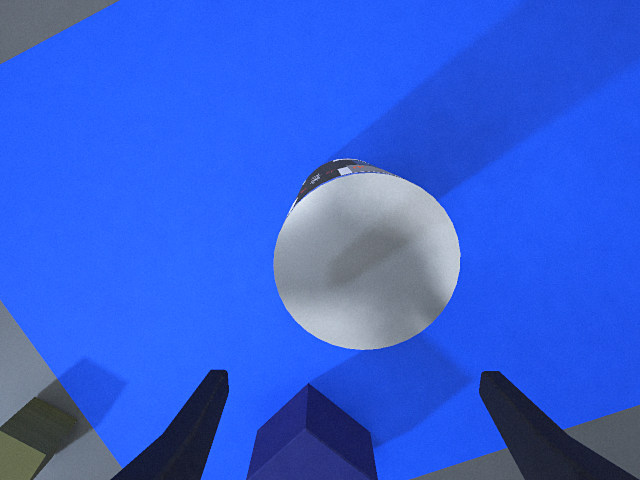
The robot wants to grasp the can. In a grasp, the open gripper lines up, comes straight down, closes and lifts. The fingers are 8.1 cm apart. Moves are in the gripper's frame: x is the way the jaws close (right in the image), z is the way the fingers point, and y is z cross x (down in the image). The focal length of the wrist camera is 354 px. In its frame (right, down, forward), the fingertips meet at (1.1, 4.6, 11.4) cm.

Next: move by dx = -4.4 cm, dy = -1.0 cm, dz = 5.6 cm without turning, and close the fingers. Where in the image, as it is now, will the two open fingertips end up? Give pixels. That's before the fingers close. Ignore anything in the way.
(164, 286) and (337, 286)

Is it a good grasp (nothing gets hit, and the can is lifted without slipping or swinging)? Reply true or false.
false

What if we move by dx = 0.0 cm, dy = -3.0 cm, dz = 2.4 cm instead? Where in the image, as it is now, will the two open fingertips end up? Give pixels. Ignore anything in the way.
(239, 268) and (461, 269)

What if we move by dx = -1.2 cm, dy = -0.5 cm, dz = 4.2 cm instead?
(225, 309) and (412, 310)

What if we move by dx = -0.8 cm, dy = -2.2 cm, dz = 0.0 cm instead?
(198, 320) and (463, 321)

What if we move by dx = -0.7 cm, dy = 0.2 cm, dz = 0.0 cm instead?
(208, 386) and (458, 387)
